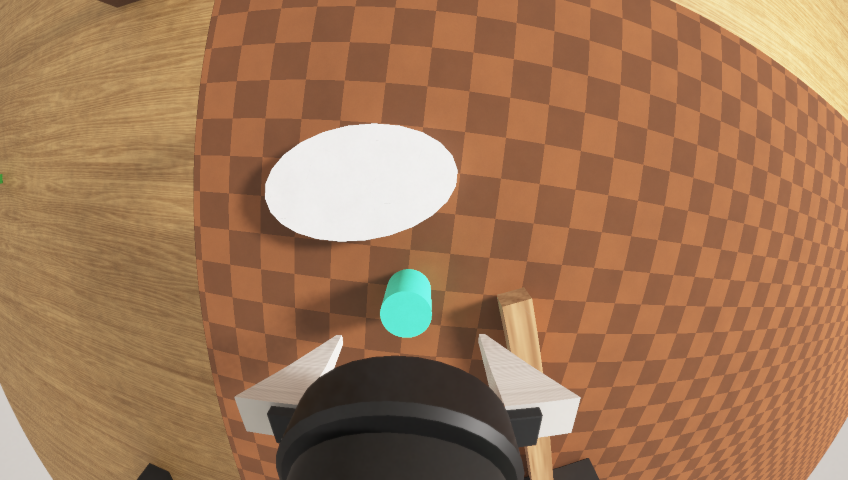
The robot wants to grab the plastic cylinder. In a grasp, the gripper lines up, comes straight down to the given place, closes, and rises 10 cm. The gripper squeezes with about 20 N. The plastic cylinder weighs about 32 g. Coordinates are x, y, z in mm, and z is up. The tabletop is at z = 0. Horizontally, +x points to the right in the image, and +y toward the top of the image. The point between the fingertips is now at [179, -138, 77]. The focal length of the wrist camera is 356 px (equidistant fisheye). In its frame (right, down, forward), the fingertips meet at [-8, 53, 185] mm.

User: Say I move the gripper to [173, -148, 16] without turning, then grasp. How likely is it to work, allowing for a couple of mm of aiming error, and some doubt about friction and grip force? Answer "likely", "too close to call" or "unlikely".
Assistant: too close to call

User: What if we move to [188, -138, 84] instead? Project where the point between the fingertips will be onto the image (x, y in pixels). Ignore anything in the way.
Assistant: [426, 346]

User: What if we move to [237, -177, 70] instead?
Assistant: [505, 387]

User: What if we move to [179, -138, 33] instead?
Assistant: [412, 306]

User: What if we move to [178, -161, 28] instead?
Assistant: [410, 334]
